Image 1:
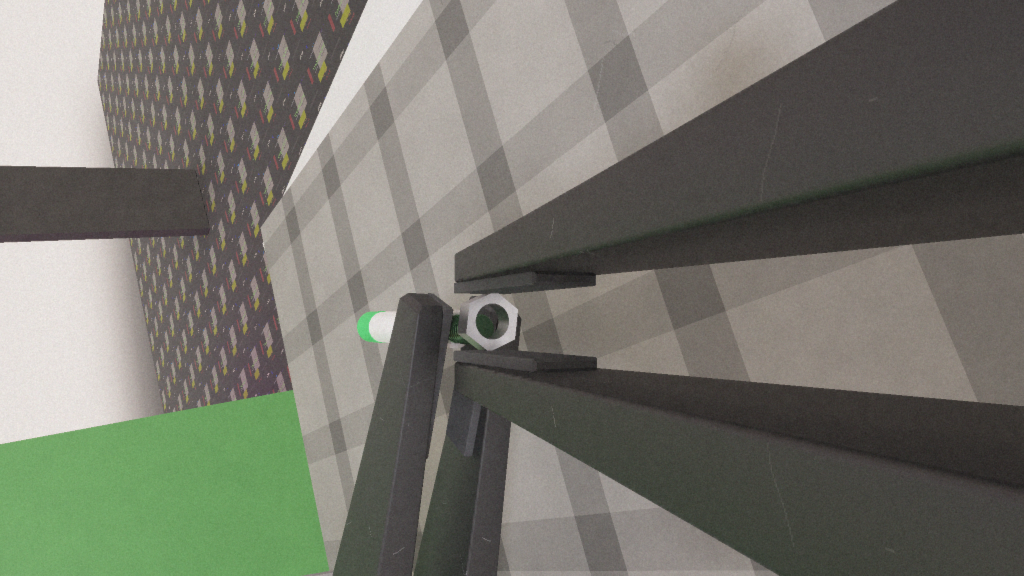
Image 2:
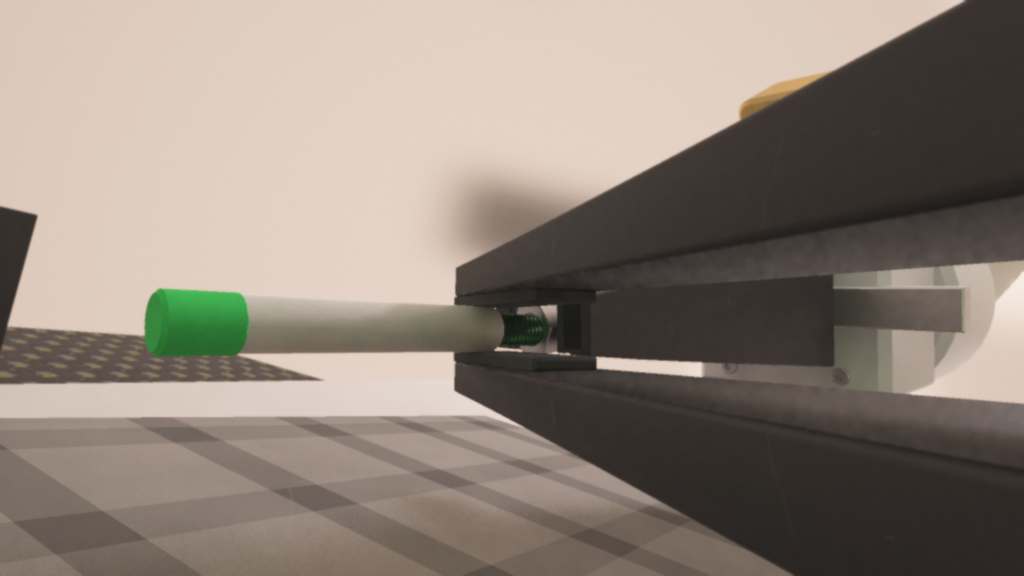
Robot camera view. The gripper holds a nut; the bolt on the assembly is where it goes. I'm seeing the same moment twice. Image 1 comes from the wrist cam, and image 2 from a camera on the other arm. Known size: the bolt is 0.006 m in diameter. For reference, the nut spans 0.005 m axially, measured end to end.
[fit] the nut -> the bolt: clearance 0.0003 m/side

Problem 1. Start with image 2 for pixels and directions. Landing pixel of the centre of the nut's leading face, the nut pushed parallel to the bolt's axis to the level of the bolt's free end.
(528, 329)

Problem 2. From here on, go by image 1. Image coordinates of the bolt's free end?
(481, 329)

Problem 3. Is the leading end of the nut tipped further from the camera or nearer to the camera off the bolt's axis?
Further

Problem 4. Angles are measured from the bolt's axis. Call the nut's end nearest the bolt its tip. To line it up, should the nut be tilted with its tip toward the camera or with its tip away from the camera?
Tilt it 6° with its tip toward the camera.

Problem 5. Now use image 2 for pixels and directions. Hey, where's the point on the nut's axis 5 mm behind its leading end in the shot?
(548, 327)

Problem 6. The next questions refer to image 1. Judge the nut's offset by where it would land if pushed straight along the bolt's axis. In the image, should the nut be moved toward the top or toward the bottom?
Bottom

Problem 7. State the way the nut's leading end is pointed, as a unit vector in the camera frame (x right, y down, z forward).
[-0.40, 0.05, 0.91]

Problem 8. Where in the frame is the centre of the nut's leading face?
(482, 321)

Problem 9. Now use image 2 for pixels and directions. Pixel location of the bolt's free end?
(534, 330)

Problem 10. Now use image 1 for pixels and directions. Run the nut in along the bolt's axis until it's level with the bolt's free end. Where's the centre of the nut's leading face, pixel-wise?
(480, 321)

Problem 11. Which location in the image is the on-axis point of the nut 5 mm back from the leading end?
(492, 321)

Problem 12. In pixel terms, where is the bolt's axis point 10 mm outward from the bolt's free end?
(507, 330)

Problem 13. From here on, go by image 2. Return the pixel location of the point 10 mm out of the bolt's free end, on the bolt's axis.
(569, 331)

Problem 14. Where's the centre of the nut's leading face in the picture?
(530, 329)
